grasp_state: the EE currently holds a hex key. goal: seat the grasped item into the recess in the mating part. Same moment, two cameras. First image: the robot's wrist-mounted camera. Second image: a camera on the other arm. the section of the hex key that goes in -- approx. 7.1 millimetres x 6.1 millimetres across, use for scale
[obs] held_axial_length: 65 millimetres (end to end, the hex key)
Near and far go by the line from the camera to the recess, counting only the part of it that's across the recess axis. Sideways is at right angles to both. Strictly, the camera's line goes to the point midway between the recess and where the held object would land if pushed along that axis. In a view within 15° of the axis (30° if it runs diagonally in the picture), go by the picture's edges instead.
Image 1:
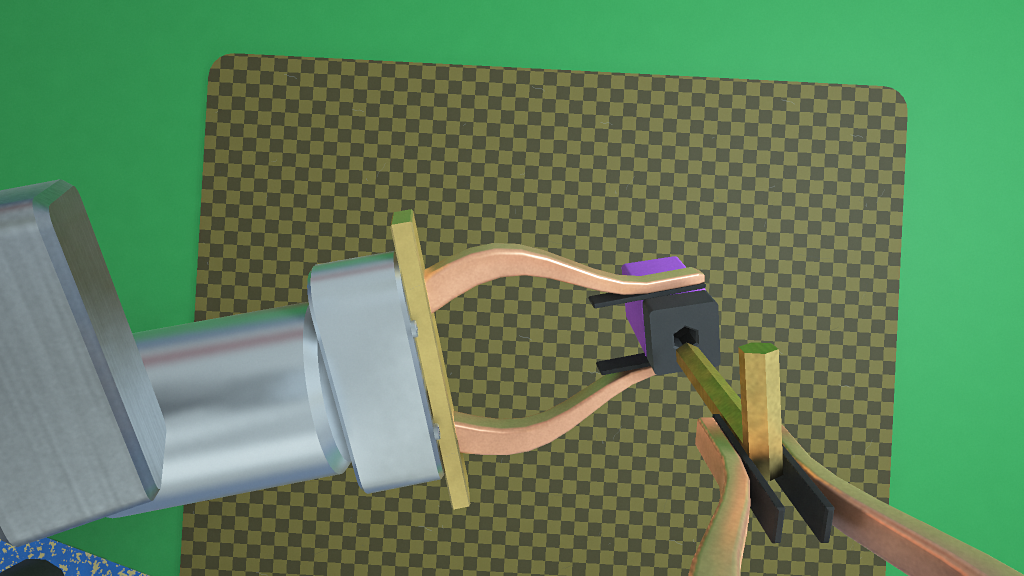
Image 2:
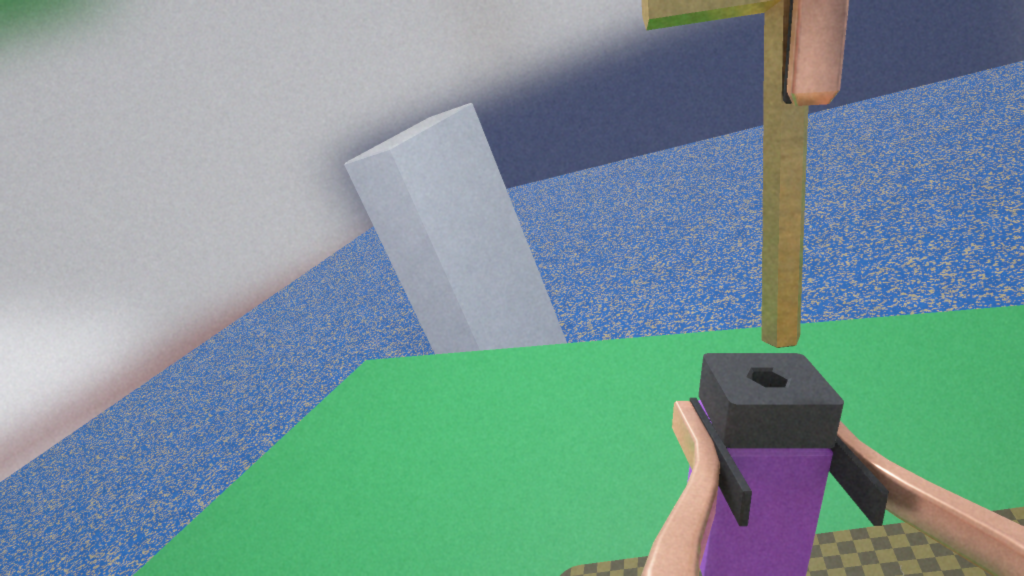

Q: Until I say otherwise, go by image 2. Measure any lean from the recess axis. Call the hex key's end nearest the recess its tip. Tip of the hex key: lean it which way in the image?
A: Left
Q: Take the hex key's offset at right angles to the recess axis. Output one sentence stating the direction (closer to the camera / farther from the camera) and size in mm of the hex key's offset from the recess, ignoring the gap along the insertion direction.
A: The hex key is 2 mm closer to the camera.
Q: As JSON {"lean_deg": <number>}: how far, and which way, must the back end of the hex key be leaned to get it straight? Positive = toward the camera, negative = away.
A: {"lean_deg": -5}
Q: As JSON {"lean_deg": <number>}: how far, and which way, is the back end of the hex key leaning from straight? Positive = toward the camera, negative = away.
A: {"lean_deg": 5}
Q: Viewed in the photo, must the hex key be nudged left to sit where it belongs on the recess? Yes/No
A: Yes
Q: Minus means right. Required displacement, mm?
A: 1 mm
